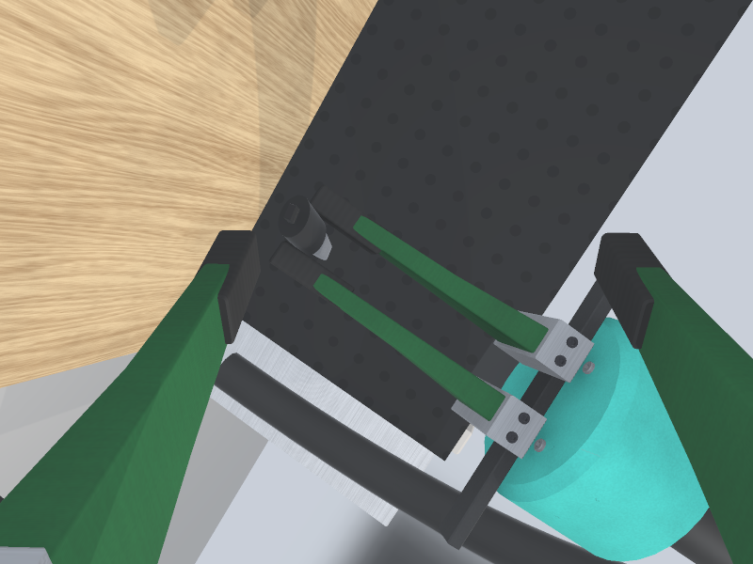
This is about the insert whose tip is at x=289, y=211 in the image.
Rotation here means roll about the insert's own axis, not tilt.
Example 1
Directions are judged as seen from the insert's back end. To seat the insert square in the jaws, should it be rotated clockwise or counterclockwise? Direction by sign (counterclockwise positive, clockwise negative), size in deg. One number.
12.7
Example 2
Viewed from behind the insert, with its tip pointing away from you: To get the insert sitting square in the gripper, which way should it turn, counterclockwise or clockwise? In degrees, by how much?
12.7° counterclockwise
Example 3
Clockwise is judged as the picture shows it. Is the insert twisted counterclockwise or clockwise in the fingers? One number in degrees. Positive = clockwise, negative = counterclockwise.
-12.7
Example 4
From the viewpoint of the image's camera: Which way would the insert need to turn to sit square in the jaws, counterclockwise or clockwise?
clockwise
